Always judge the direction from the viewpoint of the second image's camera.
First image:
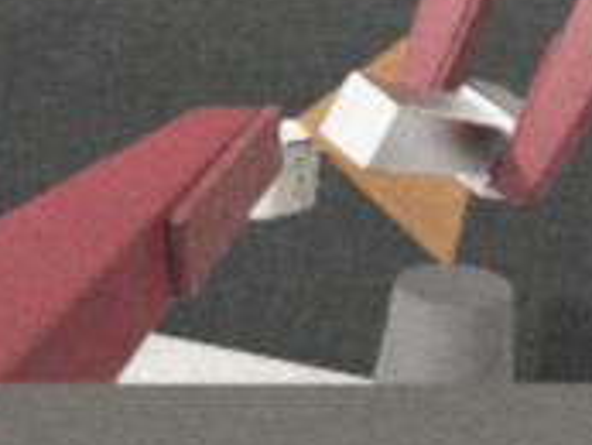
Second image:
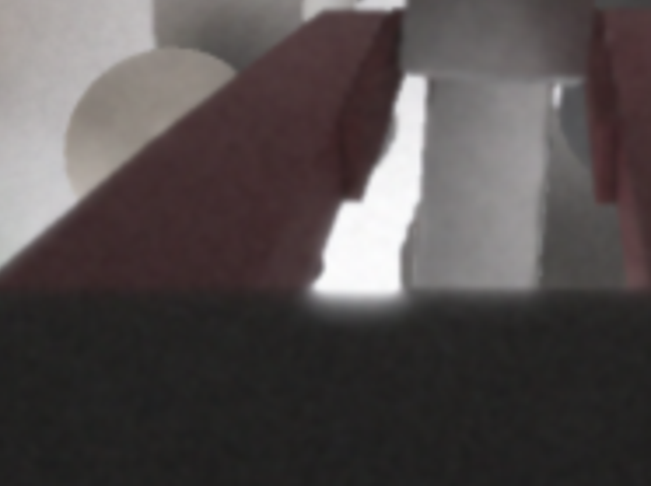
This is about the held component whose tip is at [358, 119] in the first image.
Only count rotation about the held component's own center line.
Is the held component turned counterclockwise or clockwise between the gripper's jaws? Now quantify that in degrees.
5° counterclockwise

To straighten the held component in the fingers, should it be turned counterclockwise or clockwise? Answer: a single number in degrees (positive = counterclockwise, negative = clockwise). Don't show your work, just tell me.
-5
